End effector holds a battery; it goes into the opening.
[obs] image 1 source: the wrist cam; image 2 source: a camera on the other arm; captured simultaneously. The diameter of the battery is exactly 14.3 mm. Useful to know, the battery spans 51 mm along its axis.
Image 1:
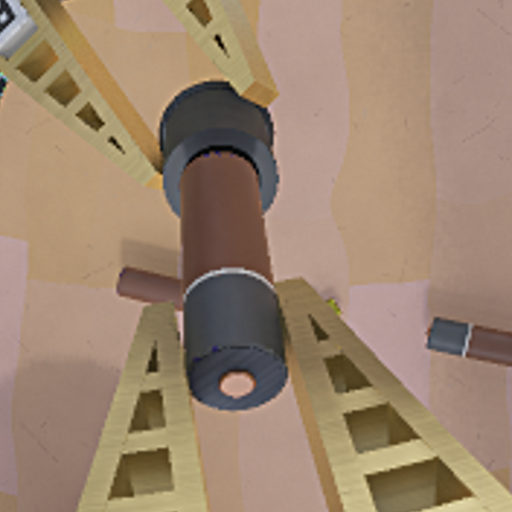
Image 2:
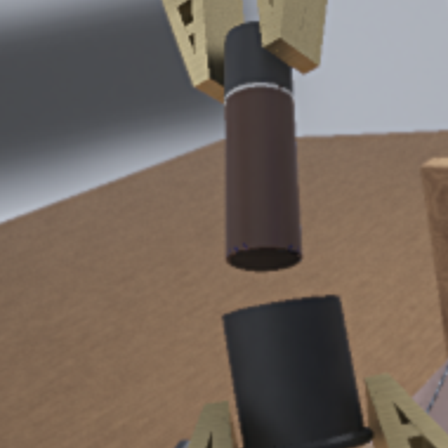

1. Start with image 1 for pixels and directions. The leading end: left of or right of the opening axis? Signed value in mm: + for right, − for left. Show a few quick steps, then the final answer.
Leading end at x=218, y=183, opening at x=220, y=181
Gap along the axis ≈ 8.8 mm
Pushed straight in, it lands at x=217, y=166
Its miss has a component of 2.3 px left
Scale that way ≈ 5.23 px/mm
Offset = 2.3 / 5.23 = 0.4 mm
So: -0.4
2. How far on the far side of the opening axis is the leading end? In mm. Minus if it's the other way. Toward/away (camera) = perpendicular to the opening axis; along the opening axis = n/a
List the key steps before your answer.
Image 1: leading end at x=218, y=183, opening at x=220, y=181
Image 2: leading end at x=264, y=261, opening at x=281, y=307
Let g be the gap along the axis, d the offset away from image 1's camera, and s the offset to the right in image 1
s ≈ -0.4 mm
In image 1 it looks 0.4 mm out along the axis: 0.38 g + 0.92 d = 0.4
In image 2 it looks 9.0 mm out along the axis: 0.99 g - 0.08 d - 0.07 s = 9.0
Solving: g = 8.8 mm, d = -3.2 mm
So: -3.2
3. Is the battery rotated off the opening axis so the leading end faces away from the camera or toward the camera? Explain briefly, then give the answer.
Leading end at x=218, y=183
50 mm back along its center line: x=236, y=379
If it were straight, that would be at x=231, y=324
The difference has a component of 58.8 px away from the camera
At about 5.99 px/mm, that's 58.8 / 5.99 = 9.8 mm
Its rear end leans asin(9.8 / 50) = 11° that way, so its leading end points toward the camera
So: Toward
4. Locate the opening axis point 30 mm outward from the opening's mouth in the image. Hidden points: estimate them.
x=227, y=250
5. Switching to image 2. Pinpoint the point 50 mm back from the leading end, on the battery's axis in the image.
x=257, y=39
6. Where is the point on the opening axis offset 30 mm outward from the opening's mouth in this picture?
x=255, y=156
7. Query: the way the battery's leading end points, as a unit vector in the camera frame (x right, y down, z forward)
[0.04, 0.84, -0.54]
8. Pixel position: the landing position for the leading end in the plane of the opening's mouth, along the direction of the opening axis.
x=272, y=307
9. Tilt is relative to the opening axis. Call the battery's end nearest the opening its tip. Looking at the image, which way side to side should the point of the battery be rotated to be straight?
Right
